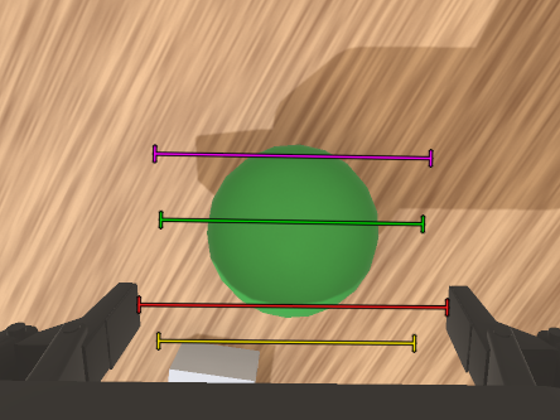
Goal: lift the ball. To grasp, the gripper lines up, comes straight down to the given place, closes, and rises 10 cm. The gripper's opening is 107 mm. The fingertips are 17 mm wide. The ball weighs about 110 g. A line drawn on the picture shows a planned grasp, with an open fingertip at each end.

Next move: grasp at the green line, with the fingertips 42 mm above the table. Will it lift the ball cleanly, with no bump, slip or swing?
Yes
